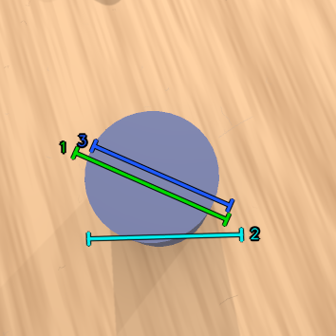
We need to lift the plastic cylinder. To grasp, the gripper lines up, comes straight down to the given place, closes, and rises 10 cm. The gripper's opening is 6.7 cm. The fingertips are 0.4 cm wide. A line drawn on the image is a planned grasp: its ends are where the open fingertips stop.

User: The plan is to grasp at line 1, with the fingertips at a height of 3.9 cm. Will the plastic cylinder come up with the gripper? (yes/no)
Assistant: yes
